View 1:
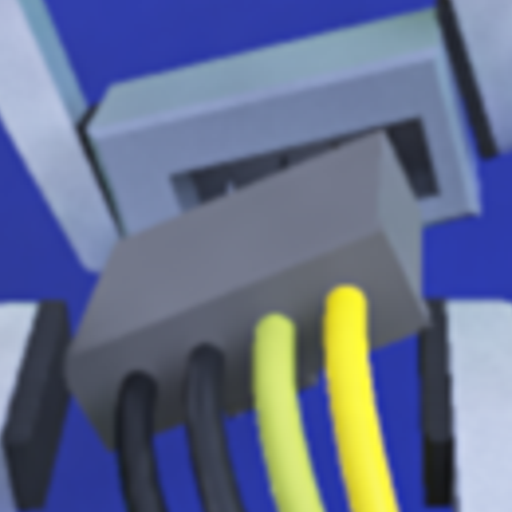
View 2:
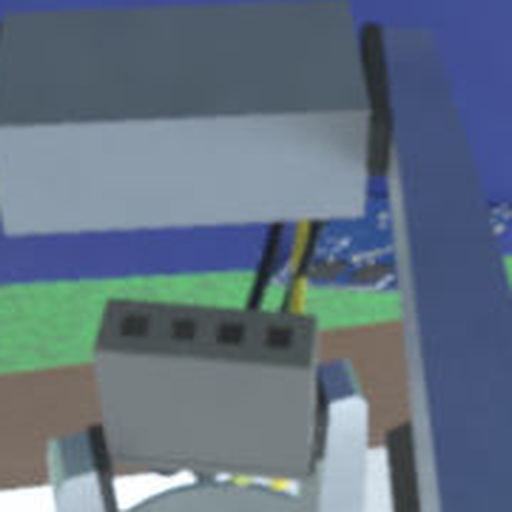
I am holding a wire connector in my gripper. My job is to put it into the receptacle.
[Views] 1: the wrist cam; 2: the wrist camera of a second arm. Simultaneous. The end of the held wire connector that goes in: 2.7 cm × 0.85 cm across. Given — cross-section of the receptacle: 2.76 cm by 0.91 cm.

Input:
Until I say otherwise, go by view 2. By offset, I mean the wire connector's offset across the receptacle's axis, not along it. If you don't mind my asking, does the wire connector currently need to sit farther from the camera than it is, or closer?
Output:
farther
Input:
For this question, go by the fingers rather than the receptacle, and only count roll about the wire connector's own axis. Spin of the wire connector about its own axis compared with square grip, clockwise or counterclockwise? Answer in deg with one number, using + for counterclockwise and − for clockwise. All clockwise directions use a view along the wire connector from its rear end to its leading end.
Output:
24
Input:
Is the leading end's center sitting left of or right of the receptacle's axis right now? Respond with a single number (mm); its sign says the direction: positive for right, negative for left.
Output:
-0.6
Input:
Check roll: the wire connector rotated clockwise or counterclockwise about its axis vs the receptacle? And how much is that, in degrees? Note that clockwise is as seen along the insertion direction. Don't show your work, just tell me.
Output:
Counterclockwise, 10°
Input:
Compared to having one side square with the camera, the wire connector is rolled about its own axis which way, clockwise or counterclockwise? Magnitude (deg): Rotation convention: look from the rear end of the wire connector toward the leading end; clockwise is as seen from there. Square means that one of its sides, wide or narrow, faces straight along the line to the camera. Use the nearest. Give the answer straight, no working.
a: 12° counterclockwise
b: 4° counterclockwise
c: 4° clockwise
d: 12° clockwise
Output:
a
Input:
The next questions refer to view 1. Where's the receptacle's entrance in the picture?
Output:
(304, 185)
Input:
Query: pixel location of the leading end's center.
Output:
(267, 225)
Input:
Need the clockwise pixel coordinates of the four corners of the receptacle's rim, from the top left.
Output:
(168, 174), (421, 115), (441, 195), (193, 251)
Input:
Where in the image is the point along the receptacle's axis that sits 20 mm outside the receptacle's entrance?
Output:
(291, 261)
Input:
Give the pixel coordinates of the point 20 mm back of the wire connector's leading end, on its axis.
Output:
(246, 320)
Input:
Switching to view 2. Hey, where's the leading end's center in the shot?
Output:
(206, 331)
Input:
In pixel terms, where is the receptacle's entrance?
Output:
(201, 160)
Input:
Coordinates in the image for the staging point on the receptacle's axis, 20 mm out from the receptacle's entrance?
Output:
(208, 276)
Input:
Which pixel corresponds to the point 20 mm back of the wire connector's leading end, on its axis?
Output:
(212, 425)
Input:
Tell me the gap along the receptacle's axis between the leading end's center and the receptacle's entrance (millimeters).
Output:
23.8 mm
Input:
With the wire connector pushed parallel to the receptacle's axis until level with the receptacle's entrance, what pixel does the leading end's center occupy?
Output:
(197, 194)
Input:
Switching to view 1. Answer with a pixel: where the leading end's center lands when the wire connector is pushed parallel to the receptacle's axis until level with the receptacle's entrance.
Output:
(286, 137)
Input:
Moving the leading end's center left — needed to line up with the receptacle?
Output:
No
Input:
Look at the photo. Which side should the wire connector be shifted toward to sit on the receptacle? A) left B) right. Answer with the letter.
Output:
B
